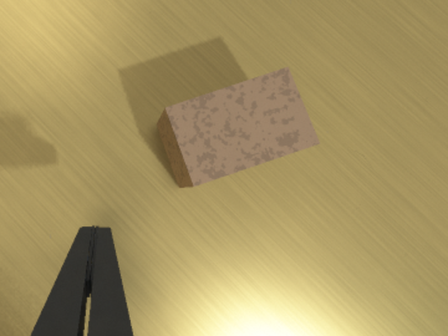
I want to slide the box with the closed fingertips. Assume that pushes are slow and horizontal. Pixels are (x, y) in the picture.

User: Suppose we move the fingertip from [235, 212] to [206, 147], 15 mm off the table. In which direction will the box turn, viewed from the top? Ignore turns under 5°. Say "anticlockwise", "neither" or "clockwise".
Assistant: clockwise

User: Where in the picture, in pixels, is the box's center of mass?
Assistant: [228, 132]
